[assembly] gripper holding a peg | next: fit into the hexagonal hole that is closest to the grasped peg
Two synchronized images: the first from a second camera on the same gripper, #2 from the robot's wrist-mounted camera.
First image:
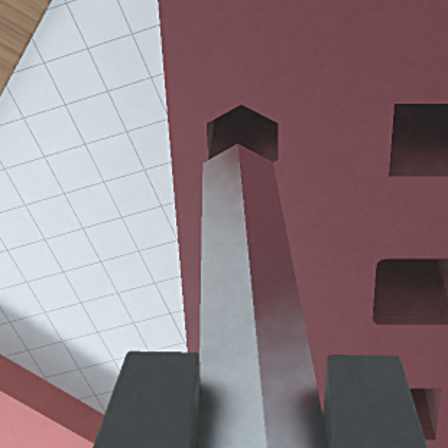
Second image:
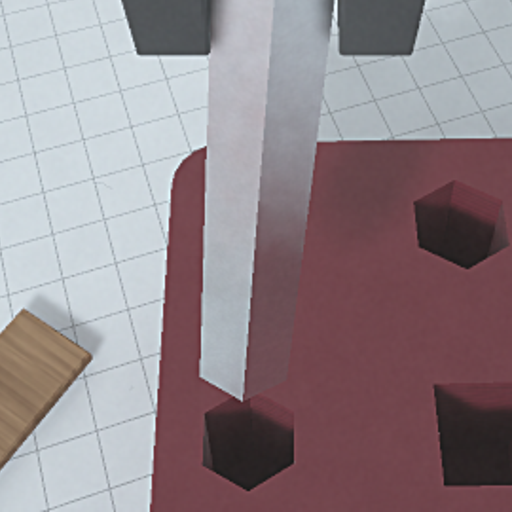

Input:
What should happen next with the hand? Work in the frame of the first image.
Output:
Swing the peg's back end 4° to the left and 7° away from the viewer, pivoting on its tip. Shift the peg 4 mm away from the viewer. Then slide it straight in.
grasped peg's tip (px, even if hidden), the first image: (237, 180)
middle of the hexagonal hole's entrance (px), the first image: (242, 141)
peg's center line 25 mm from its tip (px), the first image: (242, 228)
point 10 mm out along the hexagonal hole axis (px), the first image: (241, 160)
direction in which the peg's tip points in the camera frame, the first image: [-0.06, -0.43, 0.90]
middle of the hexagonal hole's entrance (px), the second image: (248, 437)
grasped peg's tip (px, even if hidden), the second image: (244, 358)
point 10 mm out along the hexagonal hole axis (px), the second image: (246, 417)
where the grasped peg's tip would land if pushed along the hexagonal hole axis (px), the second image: (249, 418)
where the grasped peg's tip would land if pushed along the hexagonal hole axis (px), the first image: (242, 127)
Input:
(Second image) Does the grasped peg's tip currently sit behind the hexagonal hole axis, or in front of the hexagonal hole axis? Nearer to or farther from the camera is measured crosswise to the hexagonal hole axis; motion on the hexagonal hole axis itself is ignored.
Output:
behind
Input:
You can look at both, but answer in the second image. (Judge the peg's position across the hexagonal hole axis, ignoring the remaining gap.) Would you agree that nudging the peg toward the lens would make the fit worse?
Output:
No
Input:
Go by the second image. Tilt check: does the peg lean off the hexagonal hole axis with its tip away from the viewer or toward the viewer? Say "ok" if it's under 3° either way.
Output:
toward
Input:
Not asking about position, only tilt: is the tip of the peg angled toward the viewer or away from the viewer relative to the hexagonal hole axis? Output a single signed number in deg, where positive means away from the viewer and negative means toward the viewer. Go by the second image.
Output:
-7
